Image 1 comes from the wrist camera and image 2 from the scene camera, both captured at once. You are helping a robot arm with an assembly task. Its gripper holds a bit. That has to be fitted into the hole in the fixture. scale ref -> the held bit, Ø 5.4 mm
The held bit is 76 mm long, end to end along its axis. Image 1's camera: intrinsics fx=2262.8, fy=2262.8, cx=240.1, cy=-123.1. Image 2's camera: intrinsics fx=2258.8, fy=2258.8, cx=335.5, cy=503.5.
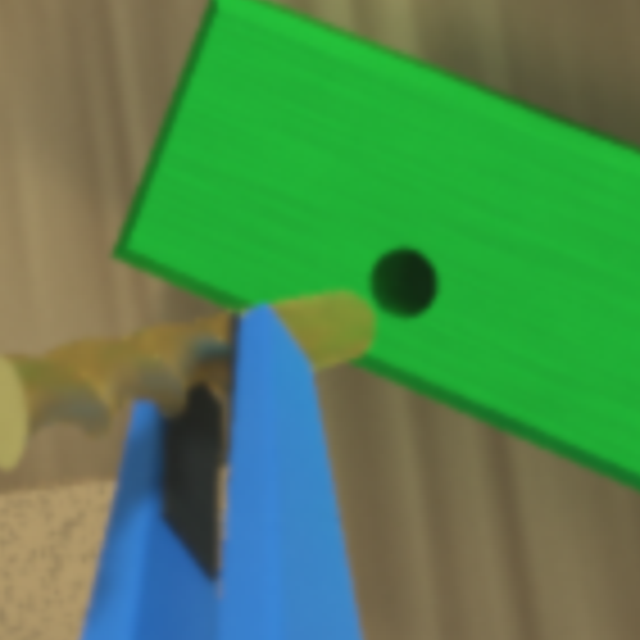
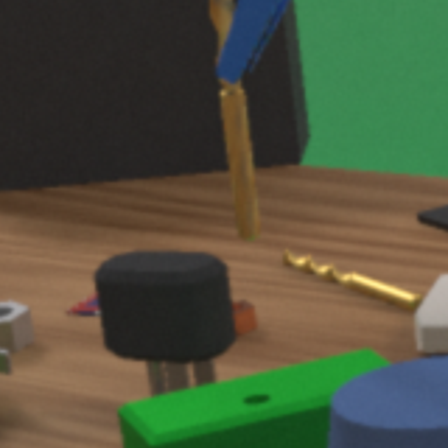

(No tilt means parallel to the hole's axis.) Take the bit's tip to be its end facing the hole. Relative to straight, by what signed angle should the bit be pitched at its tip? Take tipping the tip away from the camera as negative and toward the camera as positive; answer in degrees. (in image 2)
-1.6°
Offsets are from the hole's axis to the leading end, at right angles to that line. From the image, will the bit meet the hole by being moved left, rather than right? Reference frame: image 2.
Yes
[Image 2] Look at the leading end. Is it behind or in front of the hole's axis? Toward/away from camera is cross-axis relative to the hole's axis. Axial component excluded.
Behind
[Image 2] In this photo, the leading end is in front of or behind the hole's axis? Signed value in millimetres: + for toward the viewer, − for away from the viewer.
-1.3
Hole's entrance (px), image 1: [403, 283]
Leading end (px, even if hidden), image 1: [343, 325]
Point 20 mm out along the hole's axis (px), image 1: [356, 296]
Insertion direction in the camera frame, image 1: [0.28, 0.12, 0.95]
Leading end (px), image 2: [249, 237]
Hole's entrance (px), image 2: [256, 399]
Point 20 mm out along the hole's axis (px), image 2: [245, 318]
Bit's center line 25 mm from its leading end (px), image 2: [236, 129]
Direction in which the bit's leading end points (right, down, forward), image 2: [0.11, 0.93, 0.35]
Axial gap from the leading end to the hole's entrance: 38.9 mm
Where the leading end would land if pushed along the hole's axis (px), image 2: [270, 395]
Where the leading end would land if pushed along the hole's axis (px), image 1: [438, 295]
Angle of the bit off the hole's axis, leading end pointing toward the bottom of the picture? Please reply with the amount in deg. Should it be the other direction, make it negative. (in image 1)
1.1
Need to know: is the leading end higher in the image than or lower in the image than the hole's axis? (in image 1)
Lower
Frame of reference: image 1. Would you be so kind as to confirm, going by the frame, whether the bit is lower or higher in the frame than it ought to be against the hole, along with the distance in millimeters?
Lower, 1.1 mm
